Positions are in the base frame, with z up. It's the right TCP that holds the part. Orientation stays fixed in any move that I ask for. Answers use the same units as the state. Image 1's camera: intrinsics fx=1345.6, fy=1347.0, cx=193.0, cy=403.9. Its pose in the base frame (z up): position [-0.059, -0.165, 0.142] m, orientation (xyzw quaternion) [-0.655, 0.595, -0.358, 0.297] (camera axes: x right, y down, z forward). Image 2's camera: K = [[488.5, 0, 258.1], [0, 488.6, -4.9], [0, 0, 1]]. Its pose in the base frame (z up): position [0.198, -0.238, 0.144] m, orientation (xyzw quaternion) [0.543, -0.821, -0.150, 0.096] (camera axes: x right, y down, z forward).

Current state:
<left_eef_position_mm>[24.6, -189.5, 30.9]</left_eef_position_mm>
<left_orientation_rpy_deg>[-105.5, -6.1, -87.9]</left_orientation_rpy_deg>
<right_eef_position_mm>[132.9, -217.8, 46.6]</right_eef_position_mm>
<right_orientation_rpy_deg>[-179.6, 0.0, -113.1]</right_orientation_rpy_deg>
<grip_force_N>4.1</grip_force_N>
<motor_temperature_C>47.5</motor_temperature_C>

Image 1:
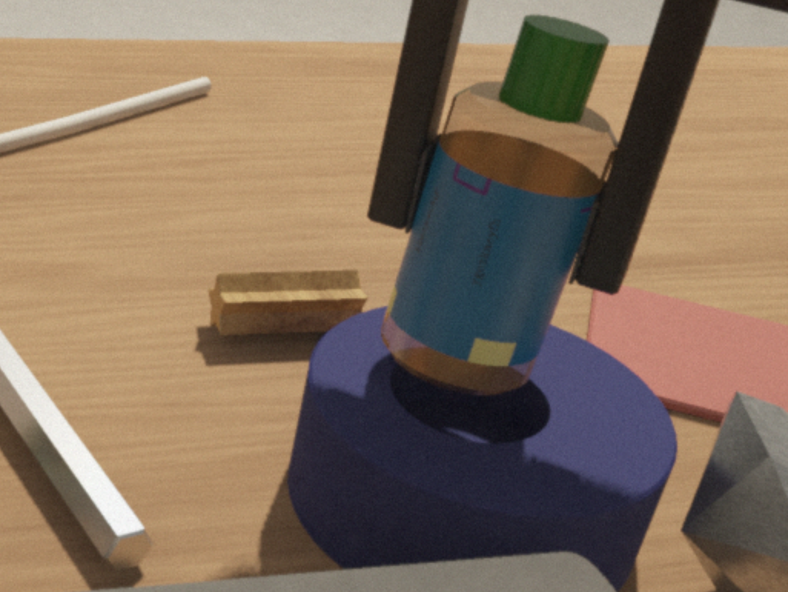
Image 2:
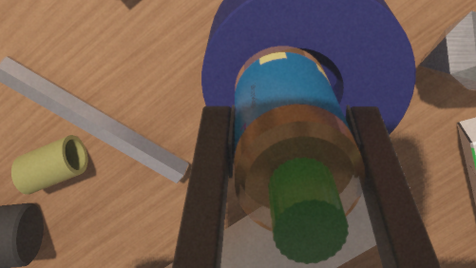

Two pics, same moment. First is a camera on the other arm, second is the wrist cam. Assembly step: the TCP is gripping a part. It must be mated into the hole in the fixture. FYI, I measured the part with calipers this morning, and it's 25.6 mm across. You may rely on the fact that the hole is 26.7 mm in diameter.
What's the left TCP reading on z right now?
30.9

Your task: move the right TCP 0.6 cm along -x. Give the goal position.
[126.9, -217.8, 46.6]

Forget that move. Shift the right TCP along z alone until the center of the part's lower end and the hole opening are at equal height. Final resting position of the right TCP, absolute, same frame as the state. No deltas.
[132.9, -217.8, 43.3]
